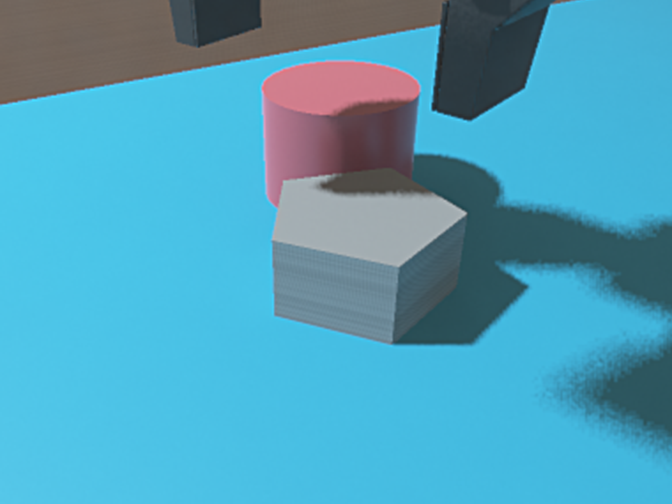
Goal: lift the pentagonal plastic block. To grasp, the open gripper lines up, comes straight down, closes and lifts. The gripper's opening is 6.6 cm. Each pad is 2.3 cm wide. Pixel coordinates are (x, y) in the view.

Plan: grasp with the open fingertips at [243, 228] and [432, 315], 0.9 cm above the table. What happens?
It's held firmly, and lifts cleanly.
